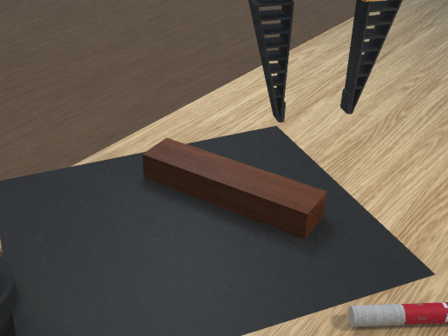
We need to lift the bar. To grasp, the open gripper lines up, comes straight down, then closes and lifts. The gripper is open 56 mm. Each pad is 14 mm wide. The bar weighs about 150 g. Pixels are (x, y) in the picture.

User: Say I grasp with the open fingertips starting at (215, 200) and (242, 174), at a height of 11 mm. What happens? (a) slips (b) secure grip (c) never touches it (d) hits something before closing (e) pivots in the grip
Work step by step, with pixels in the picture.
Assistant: Way in: clear.
The fingers overlap it by 19 mm from their tips.
Width at the pads: 43 mm
Once gripped, the pads press on it head-on.
Weight: about 150 g
Center of mass: (229, 184), 1 mm horizontally from the middle of where it's gripped
The pads can hold that.
Answer: b
